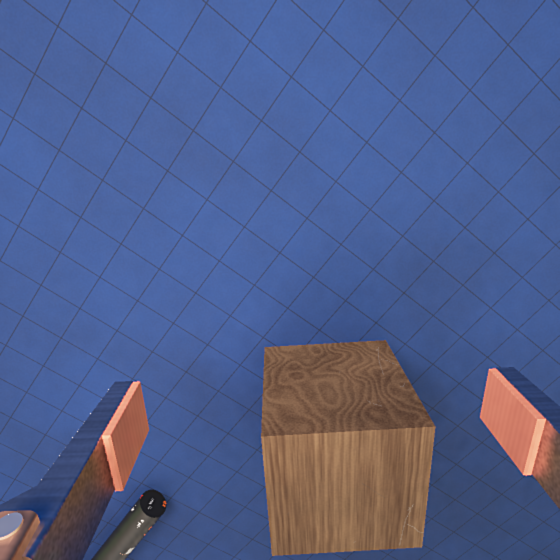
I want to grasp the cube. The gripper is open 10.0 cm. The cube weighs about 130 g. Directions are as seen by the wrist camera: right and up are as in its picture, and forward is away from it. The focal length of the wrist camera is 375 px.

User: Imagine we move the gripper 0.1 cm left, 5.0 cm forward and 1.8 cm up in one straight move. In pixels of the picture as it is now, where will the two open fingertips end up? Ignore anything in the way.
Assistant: (185, 323) and (417, 315)

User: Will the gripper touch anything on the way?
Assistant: No.

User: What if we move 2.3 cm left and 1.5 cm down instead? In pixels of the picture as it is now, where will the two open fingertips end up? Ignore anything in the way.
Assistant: (68, 455) and (407, 442)

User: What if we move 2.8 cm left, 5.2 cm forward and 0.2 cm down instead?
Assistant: (124, 370) and (354, 361)

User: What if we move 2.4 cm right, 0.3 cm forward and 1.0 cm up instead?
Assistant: (227, 367) and (554, 355)

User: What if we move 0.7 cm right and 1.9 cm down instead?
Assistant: (168, 469) and (506, 456)

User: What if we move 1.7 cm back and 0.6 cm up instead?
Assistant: (121, 403) and (520, 388)

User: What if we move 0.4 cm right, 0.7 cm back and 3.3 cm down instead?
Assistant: (151, 533) and (512, 519)

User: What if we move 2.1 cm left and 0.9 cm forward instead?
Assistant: (89, 396) and (402, 384)
